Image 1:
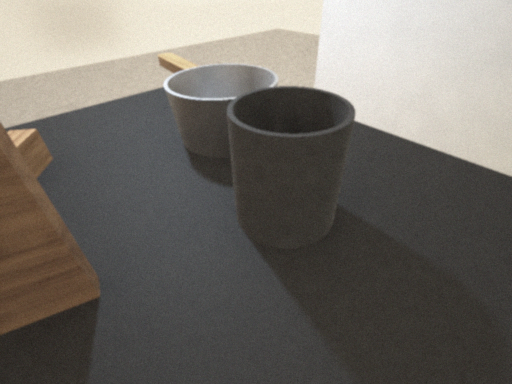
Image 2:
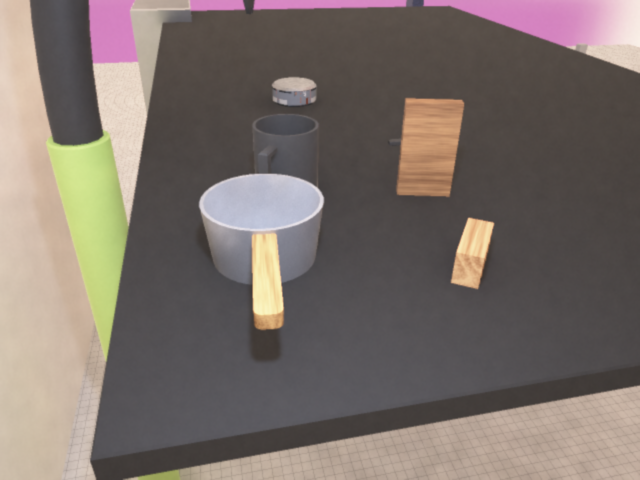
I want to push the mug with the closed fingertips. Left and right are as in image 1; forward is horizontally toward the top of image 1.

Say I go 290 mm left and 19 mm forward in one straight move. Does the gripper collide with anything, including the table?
No
